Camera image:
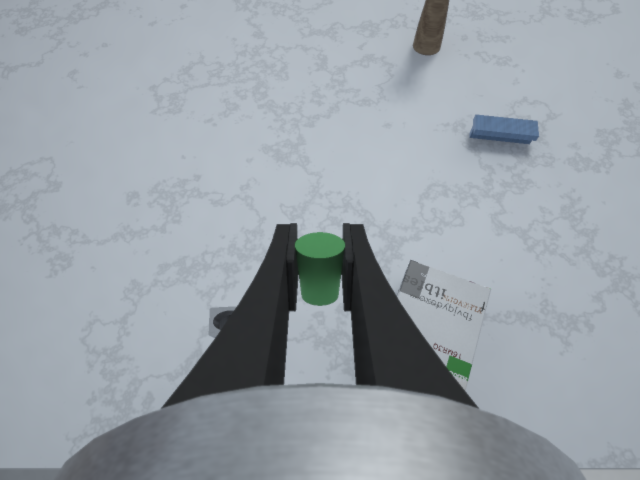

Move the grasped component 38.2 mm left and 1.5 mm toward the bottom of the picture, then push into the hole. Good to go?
Not yet. Swing the grasped component's rear end 7 deg toward the bottom of the picture, pivoting on its tip. Roll it 3 deg counterclockwise, as seen from its rear end. Then make that move, and slide it straight in.
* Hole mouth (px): x=229, y=320
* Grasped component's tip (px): x=320, y=295
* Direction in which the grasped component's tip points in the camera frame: [0.00, 0.45, 0.89]
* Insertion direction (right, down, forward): [0.01, 0.34, 0.94]
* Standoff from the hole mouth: 41.7 mm
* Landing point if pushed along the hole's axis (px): x=321, y=316
